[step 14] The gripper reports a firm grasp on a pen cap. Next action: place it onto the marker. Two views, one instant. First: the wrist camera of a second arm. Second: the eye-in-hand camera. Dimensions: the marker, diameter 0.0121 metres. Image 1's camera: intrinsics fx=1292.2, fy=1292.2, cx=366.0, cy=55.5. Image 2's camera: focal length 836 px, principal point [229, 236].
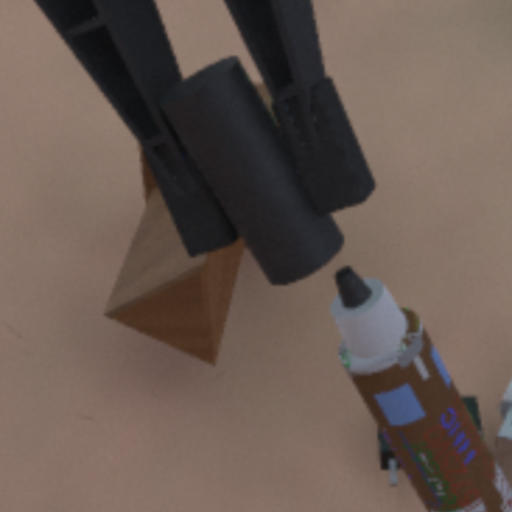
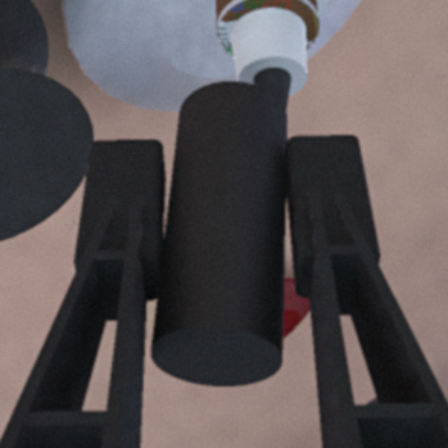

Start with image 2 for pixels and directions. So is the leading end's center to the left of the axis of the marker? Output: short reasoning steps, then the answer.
Leading end at [233, 118], marker at [274, 111]
Gap along the axis ≈ 3.0 mm
Pushed straight on, it lands at [232, 102]
Its miss has a component of 41.8 px to the left
Scale that way ≈ 6.62 px/mm
Offset = 41.8 / 6.62 = 6.3 mm
=> yes

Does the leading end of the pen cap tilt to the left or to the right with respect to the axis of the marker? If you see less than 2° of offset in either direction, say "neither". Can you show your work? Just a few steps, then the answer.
Leading end at [233, 118]
30 mm back along its center line: [221, 293]
If it were straight, that would be at [243, 306]
The difference has a component of 20.6 px to the left
At about 7.72 px/mm, that's 20.6 / 7.72 = 2.7 mm
Its back end leans asin(2.7 / 30) = 5° that way, so its leading end points to the right
=> right

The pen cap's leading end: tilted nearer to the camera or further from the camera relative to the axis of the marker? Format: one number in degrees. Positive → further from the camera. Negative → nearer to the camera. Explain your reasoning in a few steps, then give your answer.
Leading end at [233, 118]
30 mm back along its center line: [221, 293]
If it were straight, that would be at [243, 306]
The difference has a component of 11.9 px nearer to the camera
At about 3.07 px/mm, that's 11.9 / 3.07 = 3.9 mm
Its back end leans asin(3.9 / 30) = 7° that way, so its leading end points further from the camera
=> +7

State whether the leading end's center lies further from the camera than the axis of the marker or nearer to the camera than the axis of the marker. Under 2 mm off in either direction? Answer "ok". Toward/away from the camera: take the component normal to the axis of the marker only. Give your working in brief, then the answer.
Image 2: leading end at [233, 118], marker at [274, 111]
Image 1: leading end at [307, 259], marker at [343, 272]
Let g be the gap along the axis, d the offset away from image 2's camera, and s the offset to the right in image 2
s ≈ -6.3 mm
In image 2 it looks 0.6 mm out along the axis: 0.81 g + 0.59 d + 0.02 s = 0.6
In image 1 it looks 5.3 mm out along the axis: 0.87 g - 0.46 d - 0.2 s = 5.3
Solving: g = 3.1 mm, d = -3.0 mm
=> nearer
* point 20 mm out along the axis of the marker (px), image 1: [294, 185]
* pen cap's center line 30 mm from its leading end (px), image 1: [225, 123]
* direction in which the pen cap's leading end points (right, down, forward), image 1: [0.48, 0.85, 0.23]
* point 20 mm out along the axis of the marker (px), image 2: [284, 226]
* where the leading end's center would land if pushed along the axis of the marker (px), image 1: [314, 272]

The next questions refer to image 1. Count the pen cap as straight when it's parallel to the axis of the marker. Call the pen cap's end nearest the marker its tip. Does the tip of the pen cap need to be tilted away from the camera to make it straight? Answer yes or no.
yes

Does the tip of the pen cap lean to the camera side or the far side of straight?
It leans to the camera side, by 9°.
